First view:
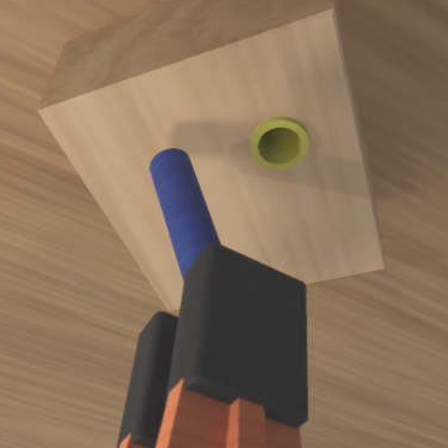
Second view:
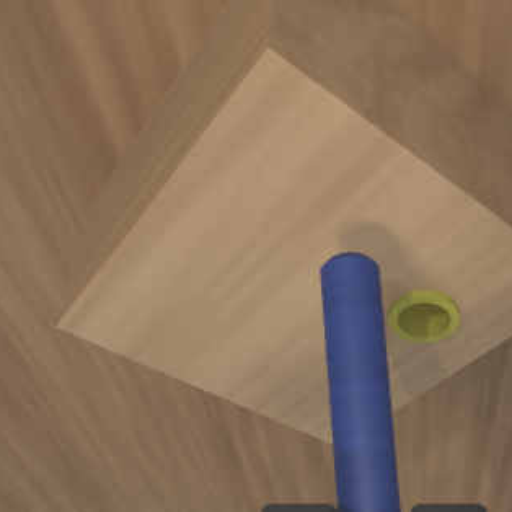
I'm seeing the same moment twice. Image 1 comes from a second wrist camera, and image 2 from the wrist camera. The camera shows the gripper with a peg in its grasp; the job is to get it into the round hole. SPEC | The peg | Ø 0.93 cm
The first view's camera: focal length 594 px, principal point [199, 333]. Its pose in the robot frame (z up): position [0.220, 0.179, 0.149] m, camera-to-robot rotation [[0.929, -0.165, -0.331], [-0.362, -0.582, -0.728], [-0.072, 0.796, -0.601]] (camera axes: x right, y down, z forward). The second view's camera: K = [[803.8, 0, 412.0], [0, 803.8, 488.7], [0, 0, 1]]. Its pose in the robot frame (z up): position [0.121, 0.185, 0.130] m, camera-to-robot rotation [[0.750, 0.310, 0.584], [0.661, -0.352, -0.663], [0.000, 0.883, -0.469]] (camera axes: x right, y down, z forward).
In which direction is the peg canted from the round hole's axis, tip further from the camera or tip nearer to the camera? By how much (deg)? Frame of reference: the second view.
18° nearer
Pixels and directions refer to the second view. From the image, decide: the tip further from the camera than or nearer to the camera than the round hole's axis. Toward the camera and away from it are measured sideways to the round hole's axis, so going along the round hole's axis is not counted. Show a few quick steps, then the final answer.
The second view: tip at [349, 262], round hole at [424, 320]
The first view: tip at [168, 161], round hole at [279, 146]
Let g be the gap along the axis, d the offset away from the second view's camera, and s the offset to the right in the second view
s ≈ -12.9 mm
In the second view it looks -9.2 mm out along the axis: 0.77 g + 0.64 d + 0.04 s = -9.2
In the first view it looks -24.6 mm across the axis (right is positive): 0.81 d + 0.59 s = -24.6
Solving: g = 6.2 mm, d = -21.0 mm
So: Nearer
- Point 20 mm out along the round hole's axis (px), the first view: [280, 205]
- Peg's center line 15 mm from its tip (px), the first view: [184, 208]
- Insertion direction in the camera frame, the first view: [0.07, -0.80, 0.60]
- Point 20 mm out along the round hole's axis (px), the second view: [424, 411]
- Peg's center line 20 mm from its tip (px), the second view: [359, 384]
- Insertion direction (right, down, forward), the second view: [0.00, -0.88, 0.47]
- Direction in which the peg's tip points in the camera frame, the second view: [-0.09, -0.98, 0.17]
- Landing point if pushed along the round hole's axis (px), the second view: [350, 233]
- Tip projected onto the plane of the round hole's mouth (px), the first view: [171, 144]
